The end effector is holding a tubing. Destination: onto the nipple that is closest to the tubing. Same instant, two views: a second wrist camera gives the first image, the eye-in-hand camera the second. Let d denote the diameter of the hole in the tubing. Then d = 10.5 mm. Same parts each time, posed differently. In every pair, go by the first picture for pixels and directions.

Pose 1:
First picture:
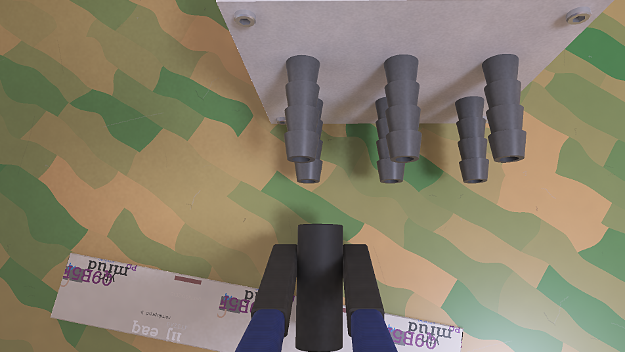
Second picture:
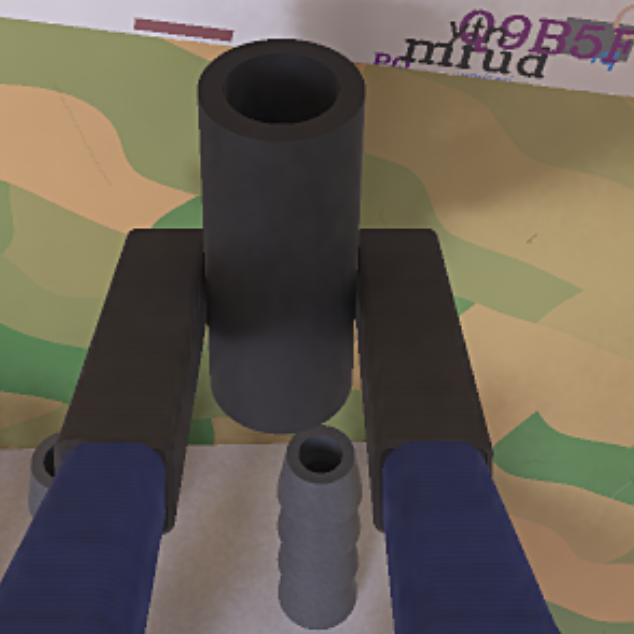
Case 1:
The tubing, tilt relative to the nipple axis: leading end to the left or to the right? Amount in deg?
0 deg
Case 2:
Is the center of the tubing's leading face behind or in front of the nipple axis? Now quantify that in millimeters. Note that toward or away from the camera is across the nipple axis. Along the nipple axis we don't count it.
1.4 mm in front
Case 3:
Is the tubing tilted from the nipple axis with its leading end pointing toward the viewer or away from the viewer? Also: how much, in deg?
3 deg toward

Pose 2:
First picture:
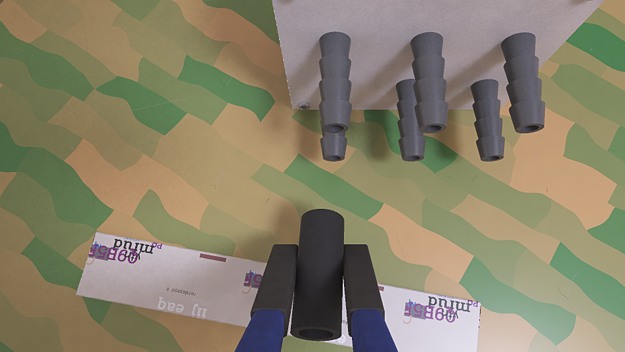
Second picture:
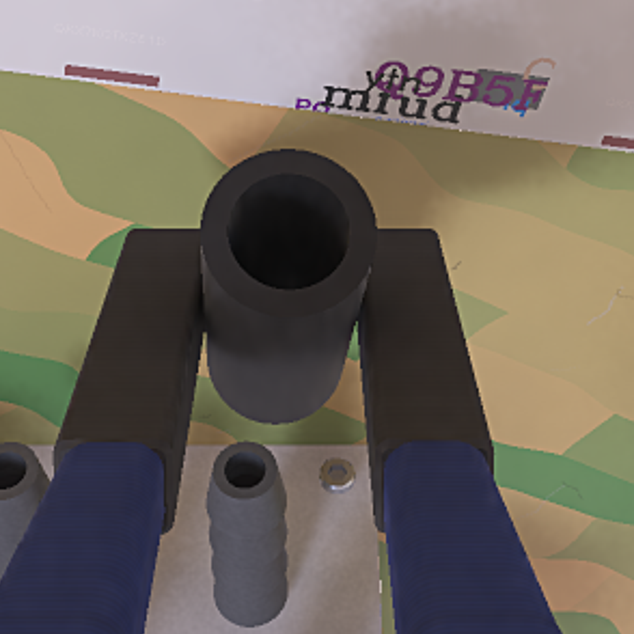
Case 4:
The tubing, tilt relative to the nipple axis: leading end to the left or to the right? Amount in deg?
3 deg right
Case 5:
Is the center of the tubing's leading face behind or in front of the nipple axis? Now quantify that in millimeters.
0.2 mm behind
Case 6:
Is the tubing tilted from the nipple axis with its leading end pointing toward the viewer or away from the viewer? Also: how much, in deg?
21 deg away

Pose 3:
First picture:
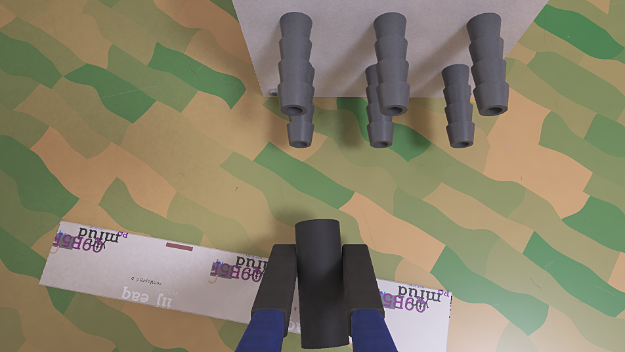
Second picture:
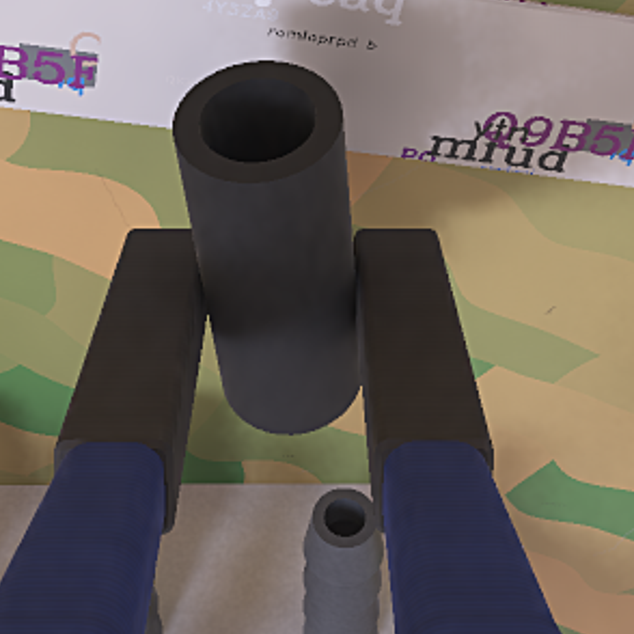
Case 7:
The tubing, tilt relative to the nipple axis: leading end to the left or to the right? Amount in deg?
4 deg left
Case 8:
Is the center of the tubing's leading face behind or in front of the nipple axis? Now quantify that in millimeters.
0.2 mm behind
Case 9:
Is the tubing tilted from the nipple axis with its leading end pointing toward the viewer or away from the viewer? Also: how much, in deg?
1 deg away
